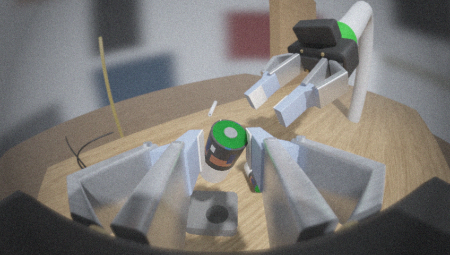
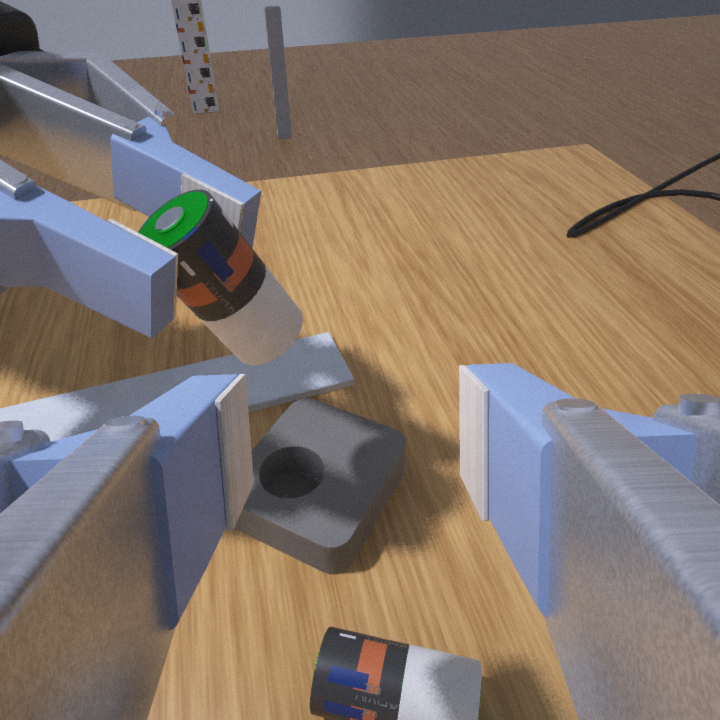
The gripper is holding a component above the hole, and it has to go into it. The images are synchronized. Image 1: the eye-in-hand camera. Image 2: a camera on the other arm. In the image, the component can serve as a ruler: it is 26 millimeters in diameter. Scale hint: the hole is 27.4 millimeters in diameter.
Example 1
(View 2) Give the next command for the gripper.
Tilt the component's top 26° right and 5° away from the camera, pivoting on its tip. Move the component 1.1 mm right and 1.5 mm away from the camera. Then push it straight in.
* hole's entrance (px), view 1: (217, 214)
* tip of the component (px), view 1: (213, 169)
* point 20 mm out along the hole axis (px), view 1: (215, 204)
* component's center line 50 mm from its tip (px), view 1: (230, 133)
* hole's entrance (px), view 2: (291, 471)
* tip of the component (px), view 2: (269, 333)
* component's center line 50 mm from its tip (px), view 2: (171, 221)
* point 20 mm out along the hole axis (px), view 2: (287, 439)
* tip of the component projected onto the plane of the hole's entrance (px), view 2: (289, 474)
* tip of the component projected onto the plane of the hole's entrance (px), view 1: (218, 214)

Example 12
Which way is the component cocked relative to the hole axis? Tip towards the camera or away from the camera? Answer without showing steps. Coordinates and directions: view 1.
away
